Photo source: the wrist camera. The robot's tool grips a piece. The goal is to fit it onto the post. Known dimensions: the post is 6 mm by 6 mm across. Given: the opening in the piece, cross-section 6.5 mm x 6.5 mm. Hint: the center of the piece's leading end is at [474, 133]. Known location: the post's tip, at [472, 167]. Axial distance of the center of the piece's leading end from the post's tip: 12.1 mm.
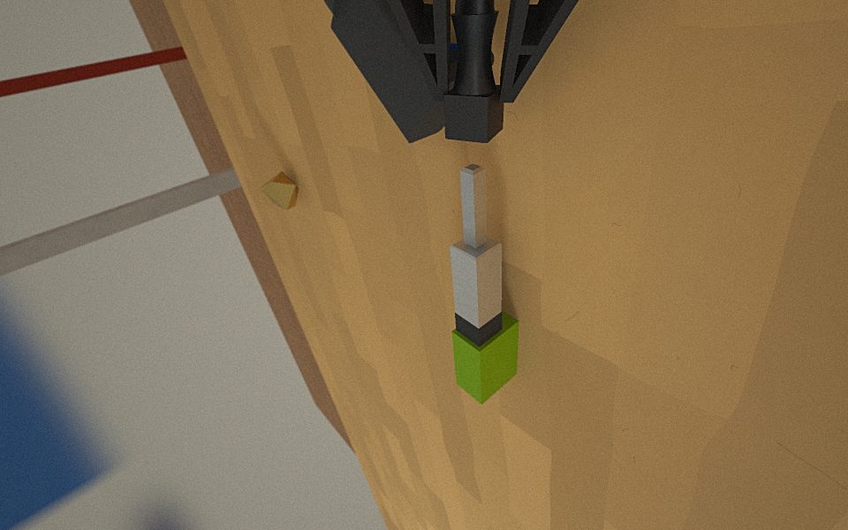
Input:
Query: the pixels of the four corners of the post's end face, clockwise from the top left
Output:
[464, 167], [472, 163], [481, 166], [472, 170]

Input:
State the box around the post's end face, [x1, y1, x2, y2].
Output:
[464, 163, 481, 170]

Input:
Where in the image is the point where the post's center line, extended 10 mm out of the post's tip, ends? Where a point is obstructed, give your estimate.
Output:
[471, 137]

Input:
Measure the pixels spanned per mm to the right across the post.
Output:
3.0

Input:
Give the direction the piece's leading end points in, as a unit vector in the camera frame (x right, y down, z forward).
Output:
[0.07, 0.81, 0.58]

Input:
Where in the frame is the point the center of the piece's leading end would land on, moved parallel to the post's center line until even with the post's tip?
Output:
[475, 170]

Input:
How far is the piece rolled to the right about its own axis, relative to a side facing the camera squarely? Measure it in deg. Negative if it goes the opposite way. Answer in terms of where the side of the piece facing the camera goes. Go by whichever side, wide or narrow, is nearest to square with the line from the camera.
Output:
-22

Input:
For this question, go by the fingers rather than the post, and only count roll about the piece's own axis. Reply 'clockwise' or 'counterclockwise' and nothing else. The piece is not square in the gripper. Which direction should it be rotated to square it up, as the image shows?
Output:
counterclockwise

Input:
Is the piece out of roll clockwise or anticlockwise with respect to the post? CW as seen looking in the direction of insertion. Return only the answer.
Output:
Anticlockwise

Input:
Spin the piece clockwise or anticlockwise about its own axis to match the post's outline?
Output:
Clockwise

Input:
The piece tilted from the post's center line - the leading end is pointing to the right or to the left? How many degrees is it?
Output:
2 degrees left

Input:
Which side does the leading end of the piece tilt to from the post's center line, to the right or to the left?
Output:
Left

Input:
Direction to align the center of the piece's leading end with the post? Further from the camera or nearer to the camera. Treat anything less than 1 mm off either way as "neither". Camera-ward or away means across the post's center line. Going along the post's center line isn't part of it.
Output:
Further
